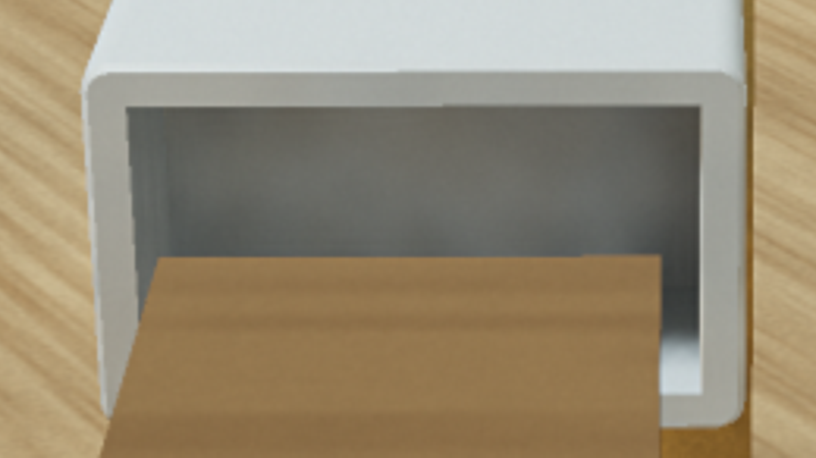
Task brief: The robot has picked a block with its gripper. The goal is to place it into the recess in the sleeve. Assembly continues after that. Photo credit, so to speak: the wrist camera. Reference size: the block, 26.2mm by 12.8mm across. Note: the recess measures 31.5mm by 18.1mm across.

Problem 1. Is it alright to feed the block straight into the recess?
Yes. It's lined up and straight, so guide it straight in.
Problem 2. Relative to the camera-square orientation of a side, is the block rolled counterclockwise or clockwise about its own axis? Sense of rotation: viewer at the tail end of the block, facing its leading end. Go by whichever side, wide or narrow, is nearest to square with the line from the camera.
counterclockwise
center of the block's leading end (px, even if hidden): [413, 360]
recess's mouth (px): [417, 252]
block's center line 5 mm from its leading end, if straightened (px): [406, 411]
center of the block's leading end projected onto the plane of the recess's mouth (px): [426, 268]
